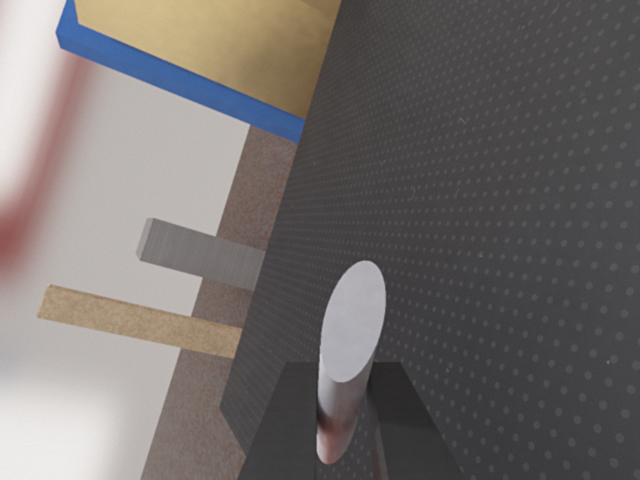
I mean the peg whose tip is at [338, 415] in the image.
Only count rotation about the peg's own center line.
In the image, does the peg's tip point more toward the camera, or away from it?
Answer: away
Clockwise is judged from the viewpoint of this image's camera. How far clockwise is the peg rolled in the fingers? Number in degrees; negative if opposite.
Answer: 15
